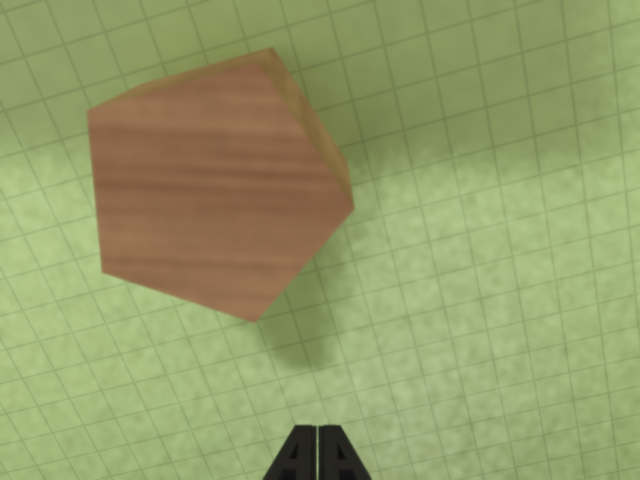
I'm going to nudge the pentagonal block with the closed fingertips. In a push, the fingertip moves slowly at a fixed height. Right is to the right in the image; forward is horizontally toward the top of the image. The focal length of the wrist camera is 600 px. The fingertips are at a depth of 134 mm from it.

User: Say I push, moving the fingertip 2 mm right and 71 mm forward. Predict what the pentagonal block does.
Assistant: It slides, and turns counterclockwise by about 30° (seen from above).

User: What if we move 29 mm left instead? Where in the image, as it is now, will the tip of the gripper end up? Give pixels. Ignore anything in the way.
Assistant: (188, 434)
